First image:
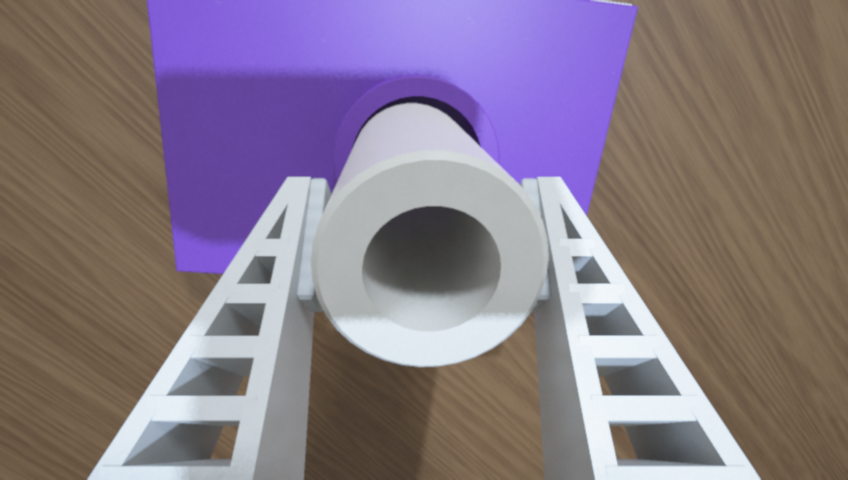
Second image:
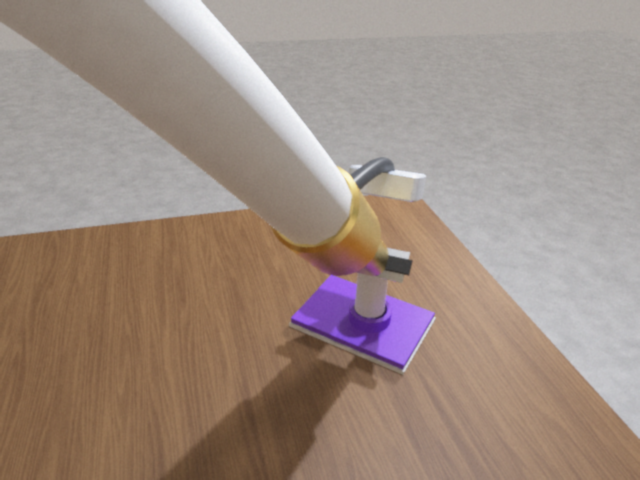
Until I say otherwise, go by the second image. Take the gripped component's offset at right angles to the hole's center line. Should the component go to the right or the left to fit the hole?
It should go to the right.
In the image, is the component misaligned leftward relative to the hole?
Yes
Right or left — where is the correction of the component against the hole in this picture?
Right
